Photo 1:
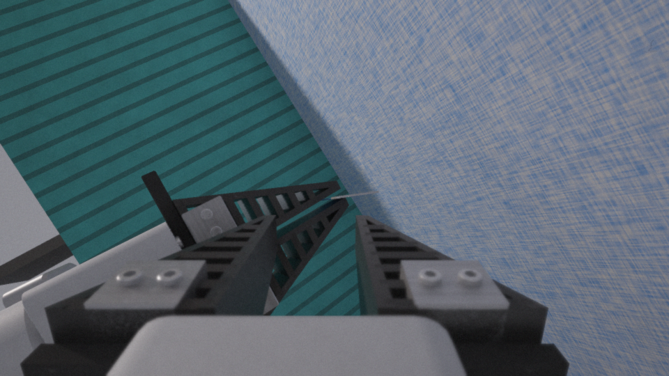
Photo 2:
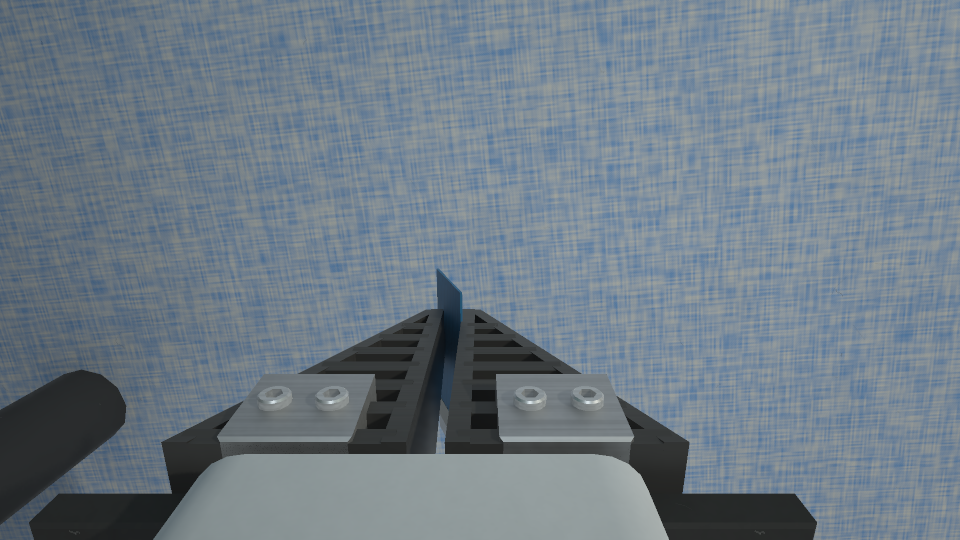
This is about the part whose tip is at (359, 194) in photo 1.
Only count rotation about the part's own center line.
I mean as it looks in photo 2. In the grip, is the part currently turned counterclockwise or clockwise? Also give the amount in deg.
counterclockwise, 20.3 deg
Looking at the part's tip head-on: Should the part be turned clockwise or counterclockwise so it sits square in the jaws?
counterclockwise
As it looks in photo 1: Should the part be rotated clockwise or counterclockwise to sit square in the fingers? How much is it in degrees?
counterclockwise, 20.3 deg
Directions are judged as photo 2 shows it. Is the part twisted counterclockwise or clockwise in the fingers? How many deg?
counterclockwise, 20.3 deg
